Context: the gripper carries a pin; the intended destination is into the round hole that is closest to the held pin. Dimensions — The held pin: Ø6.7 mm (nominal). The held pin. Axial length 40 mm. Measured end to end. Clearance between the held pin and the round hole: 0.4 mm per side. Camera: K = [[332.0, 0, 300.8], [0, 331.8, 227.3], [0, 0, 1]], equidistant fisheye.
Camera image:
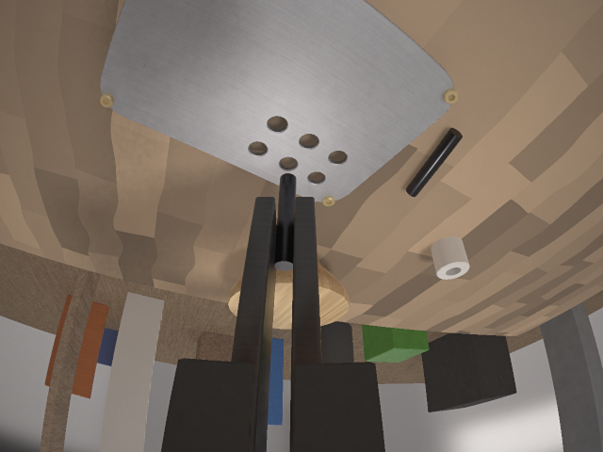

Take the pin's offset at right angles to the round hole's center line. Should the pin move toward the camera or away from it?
toward
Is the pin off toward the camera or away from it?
away
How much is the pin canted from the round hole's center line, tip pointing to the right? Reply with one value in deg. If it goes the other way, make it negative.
0
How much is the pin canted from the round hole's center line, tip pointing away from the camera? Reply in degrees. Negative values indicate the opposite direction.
-1
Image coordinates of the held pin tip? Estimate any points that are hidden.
[288, 179]
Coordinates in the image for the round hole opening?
[288, 164]
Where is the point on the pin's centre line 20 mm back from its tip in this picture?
[286, 218]
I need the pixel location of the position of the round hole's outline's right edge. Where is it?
[297, 164]
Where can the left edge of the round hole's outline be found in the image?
[279, 163]
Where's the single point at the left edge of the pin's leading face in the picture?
[279, 178]
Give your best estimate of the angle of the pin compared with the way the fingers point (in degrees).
12
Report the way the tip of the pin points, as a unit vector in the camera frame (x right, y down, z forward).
[0.01, -0.81, 0.58]
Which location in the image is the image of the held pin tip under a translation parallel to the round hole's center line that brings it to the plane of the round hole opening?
[288, 166]
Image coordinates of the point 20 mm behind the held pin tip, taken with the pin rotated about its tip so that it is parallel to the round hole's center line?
[286, 217]
